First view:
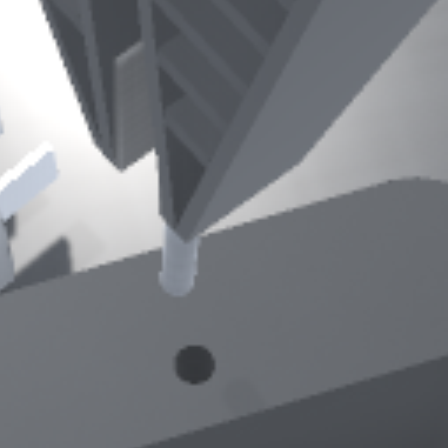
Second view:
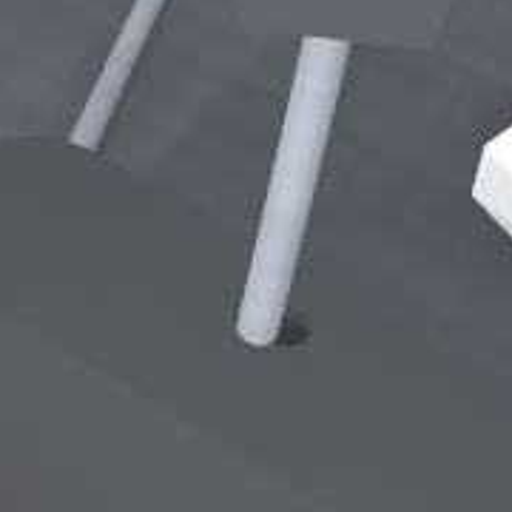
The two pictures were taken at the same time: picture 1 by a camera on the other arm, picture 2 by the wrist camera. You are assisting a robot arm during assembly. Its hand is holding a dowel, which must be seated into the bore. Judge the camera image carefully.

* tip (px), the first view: [177, 280]
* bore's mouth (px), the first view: [194, 364]
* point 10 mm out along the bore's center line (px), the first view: [192, 330]
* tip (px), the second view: [257, 328]
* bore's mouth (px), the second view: [287, 326]
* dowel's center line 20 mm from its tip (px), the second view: [295, 171]
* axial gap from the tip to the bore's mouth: 7.4 mm
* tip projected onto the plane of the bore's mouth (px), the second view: [246, 375]
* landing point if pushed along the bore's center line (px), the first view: [179, 306]
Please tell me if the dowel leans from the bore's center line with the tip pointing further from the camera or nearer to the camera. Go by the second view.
nearer
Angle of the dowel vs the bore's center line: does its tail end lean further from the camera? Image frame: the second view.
yes
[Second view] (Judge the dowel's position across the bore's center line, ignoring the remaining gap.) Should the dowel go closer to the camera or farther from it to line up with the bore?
Farther
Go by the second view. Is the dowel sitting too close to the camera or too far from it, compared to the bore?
Too close
